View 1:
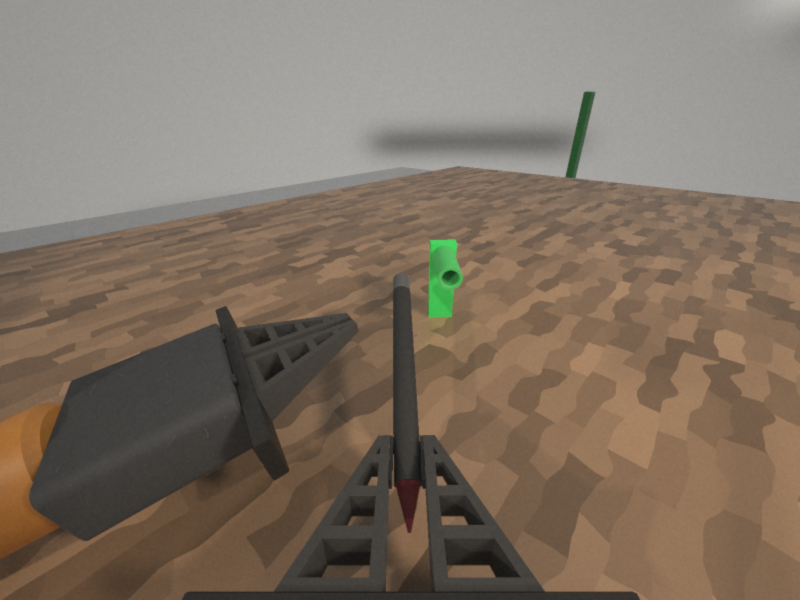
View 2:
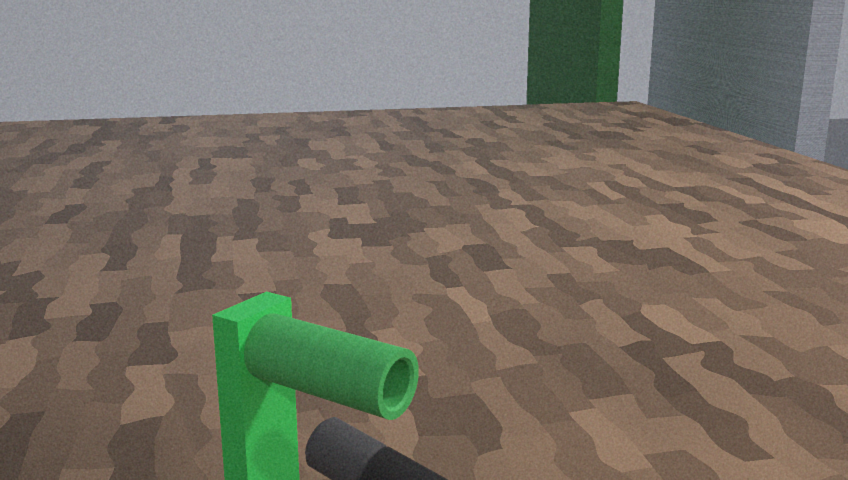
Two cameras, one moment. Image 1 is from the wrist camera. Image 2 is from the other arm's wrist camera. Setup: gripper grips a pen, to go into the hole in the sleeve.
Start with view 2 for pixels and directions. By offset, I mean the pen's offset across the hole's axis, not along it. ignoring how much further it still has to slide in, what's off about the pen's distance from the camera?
it's too close

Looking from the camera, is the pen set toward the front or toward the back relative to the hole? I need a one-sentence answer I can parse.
It is set toward the front.
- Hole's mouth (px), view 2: (398,384)
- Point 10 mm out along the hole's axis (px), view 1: (452,286)
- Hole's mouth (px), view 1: (450,278)

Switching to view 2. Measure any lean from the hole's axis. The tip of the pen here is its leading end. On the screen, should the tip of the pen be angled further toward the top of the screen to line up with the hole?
No

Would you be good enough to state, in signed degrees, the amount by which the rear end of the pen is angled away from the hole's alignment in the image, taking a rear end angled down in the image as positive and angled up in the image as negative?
+9.6°
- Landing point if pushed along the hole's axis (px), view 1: (401,276)
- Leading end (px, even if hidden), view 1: (401,278)

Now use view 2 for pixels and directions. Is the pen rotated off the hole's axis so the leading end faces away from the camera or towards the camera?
Towards

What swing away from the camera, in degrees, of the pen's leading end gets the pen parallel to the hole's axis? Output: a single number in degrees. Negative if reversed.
7.4
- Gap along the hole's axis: 3.0 mm
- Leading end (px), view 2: (319,439)

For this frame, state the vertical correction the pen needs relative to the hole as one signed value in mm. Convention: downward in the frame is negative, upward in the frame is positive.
+15.3 mm

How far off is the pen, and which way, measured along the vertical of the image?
15.3 mm toward the bottom
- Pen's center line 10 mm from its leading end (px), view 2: (361,464)
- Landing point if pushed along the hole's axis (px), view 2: (307,435)

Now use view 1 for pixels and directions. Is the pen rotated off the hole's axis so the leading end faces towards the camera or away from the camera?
Towards

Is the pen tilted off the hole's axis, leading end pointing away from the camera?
No
